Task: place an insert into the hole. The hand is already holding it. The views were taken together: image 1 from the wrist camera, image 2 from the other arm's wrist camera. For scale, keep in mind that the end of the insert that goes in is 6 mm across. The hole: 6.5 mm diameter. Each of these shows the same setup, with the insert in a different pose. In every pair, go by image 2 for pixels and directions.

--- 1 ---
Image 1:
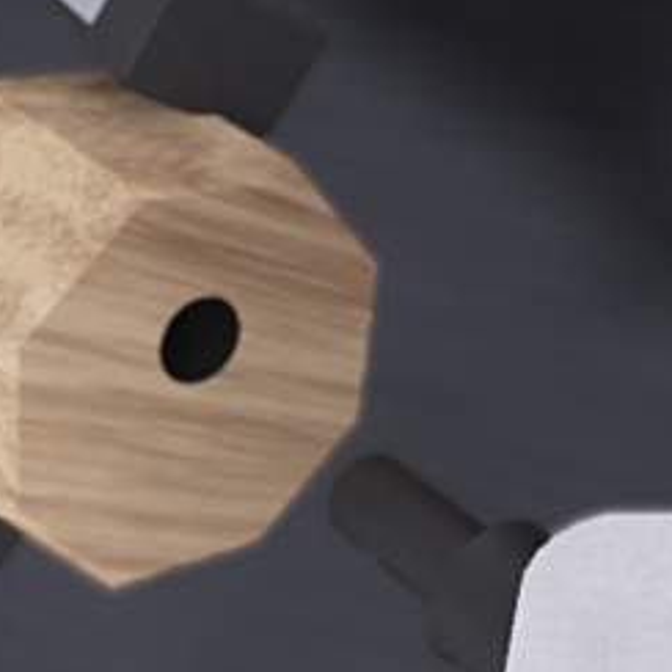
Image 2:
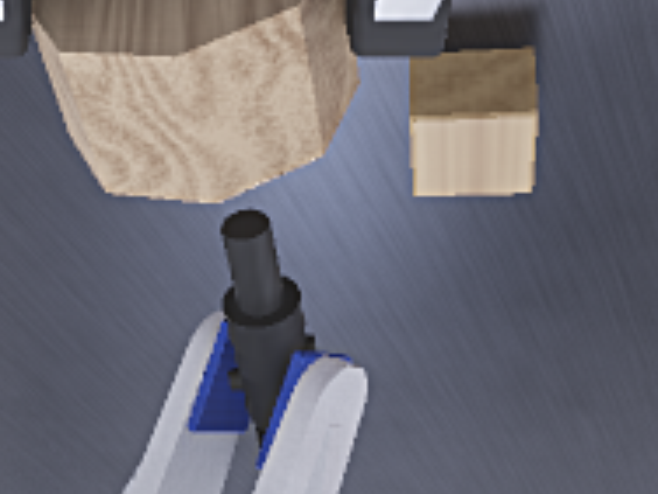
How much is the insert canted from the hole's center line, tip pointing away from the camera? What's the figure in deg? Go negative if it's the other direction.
1

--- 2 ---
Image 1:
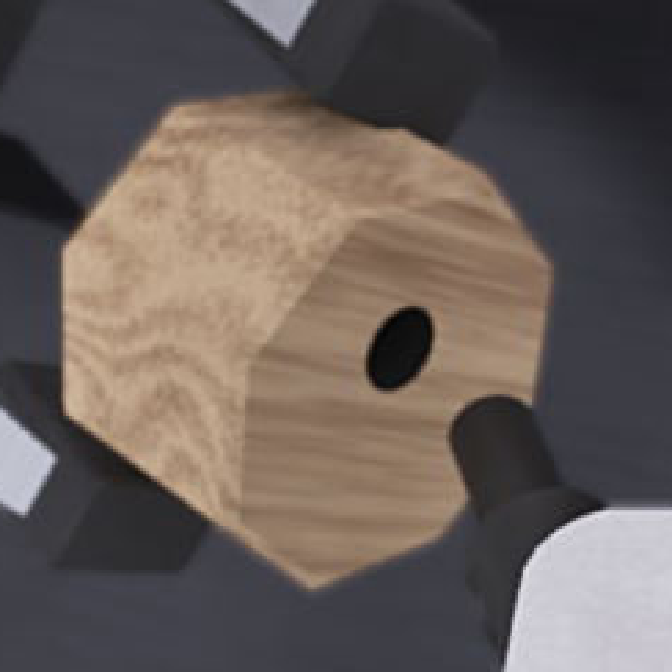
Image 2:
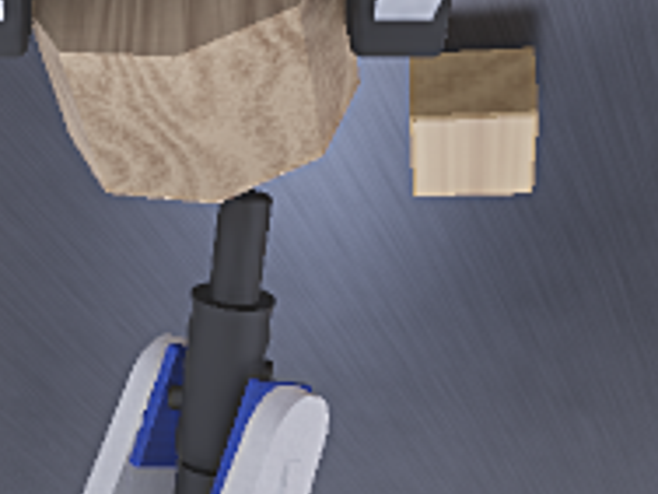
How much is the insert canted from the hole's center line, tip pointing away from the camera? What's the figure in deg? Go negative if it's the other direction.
23

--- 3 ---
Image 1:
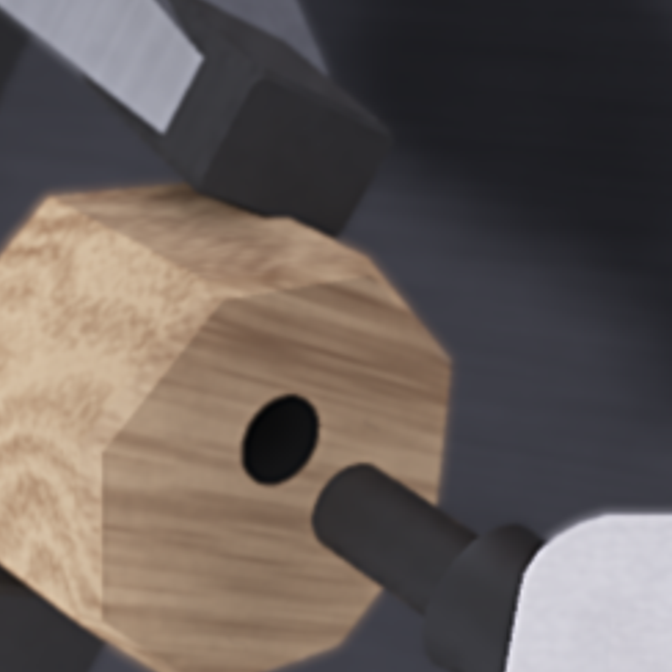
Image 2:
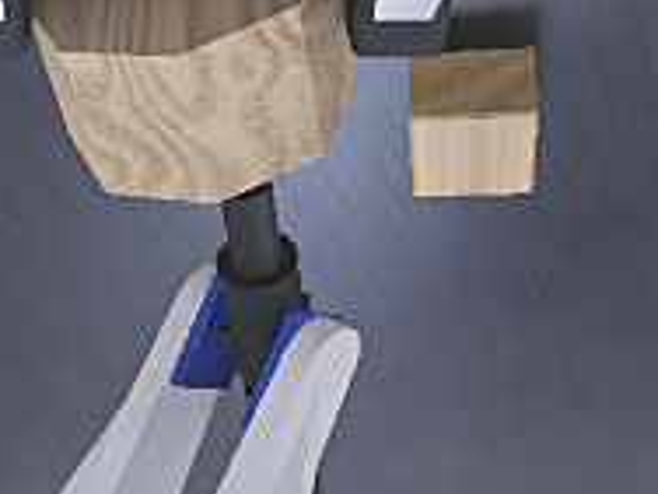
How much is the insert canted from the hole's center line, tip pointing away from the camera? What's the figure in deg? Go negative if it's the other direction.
-4

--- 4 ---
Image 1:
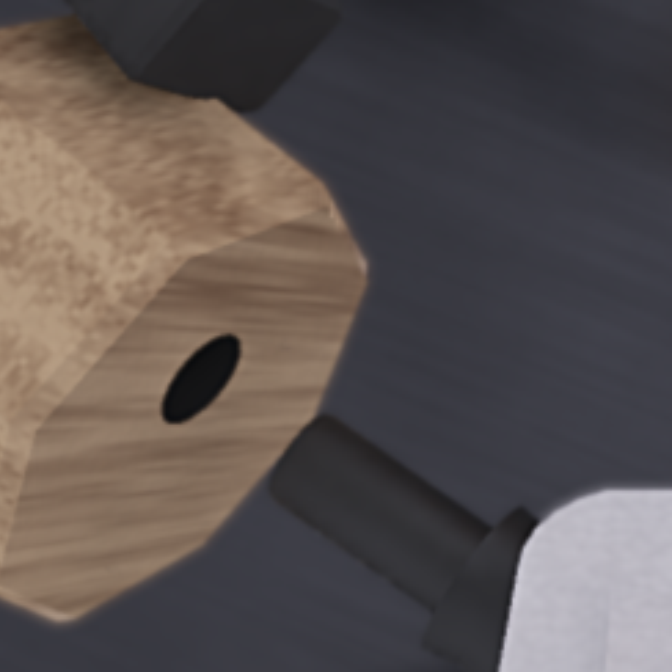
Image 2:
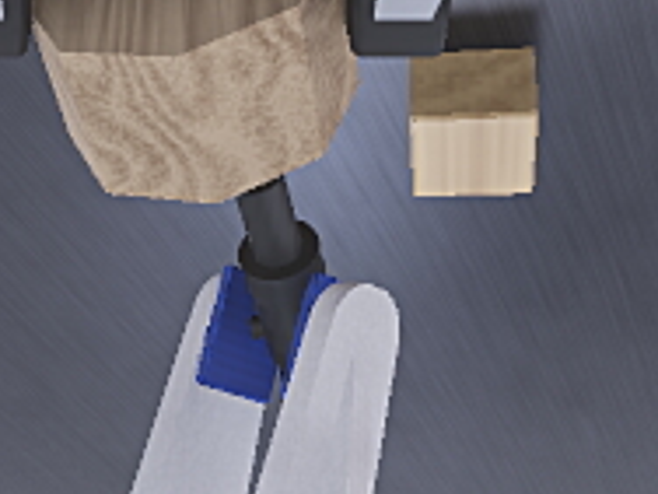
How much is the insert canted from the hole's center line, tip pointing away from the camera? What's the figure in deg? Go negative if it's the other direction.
-5

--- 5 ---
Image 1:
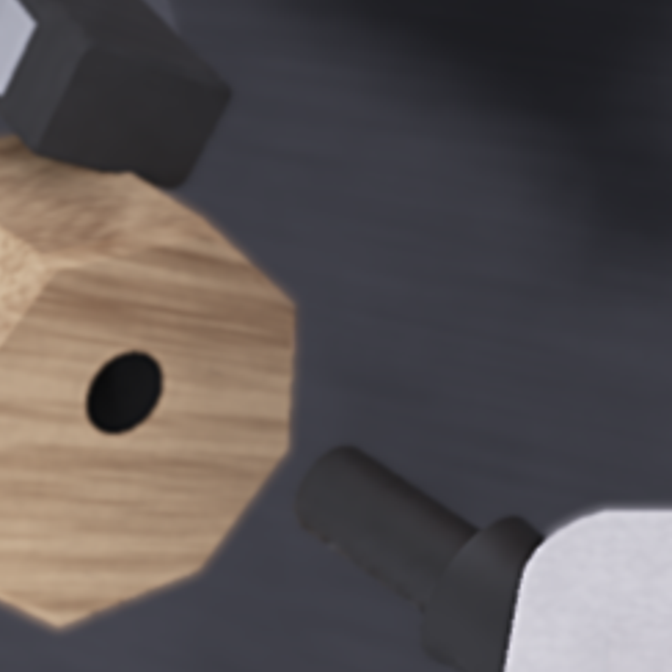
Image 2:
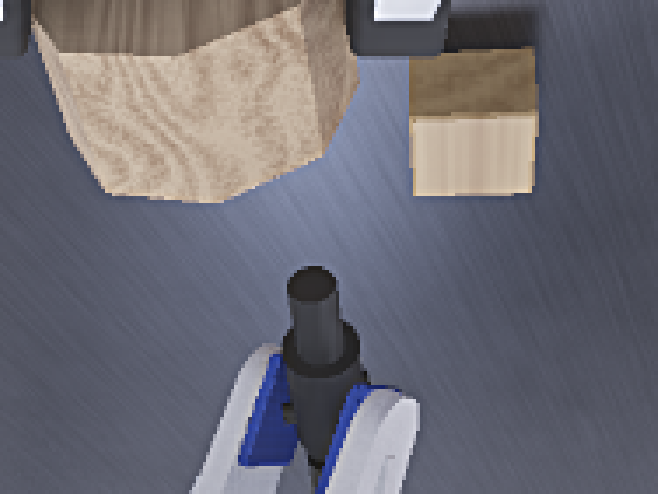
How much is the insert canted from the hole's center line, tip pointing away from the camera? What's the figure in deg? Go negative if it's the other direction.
-7

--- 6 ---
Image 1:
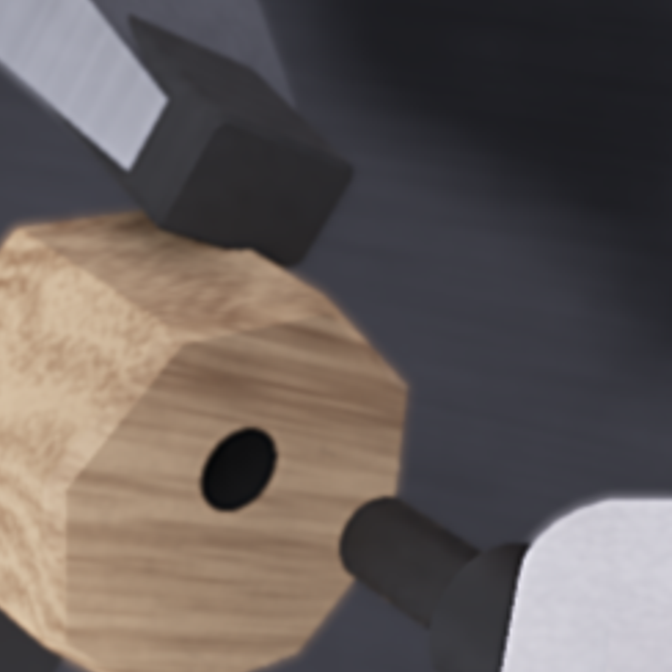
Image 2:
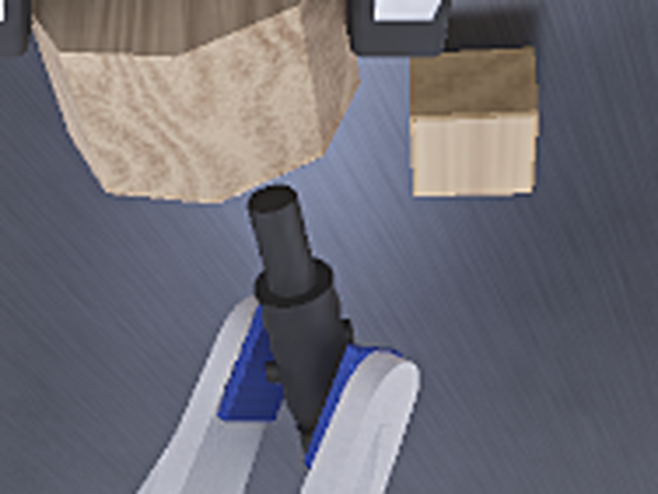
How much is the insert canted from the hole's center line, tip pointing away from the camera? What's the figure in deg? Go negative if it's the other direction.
7
